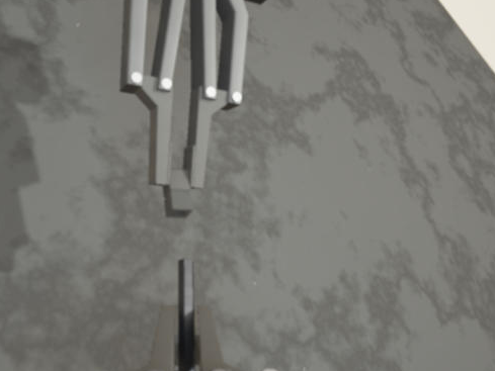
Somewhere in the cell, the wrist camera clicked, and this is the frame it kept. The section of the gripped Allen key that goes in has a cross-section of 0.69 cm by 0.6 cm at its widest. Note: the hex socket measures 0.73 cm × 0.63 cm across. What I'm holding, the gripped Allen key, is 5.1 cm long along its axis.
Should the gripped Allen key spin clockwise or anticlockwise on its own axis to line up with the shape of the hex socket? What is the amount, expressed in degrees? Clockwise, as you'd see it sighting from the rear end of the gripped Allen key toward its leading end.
Can't tell exactly from this view: somewhere between 5° clockwise and 24° anticlockwise. I'd look again from closer, or from another side.

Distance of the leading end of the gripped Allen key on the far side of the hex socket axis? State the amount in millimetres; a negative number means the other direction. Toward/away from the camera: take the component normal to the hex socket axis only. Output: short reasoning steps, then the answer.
Leading end at (185, 260), hex socket at (179, 213)
Gap along the axis ≈ 28.1 mm
Pushed straight in, it lands at (178, 201)
Its miss has a component of 12.0 px nearer to the camera
Scale that way ≈ 0.86 px/mm
Offset = 12.0 / 0.86 = 14.0 mm
Final answer: -14.0

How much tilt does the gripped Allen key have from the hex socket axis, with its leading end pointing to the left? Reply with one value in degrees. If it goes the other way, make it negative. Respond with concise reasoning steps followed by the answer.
Leading end at (185, 260)
30 mm back along its center line: (186, 333)
If it were straight, that would be at (195, 333)
The difference has a component of 8.9 px to the left
At about 2.54 px/mm, that's 8.9 / 2.54 = 3.5 mm
Its rear end leans asin(3.5 / 30) = 7° that way, so its leading end points to the right
Final answer: -7

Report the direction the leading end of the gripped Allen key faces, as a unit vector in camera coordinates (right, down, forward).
[-0.01, -0.86, 0.51]
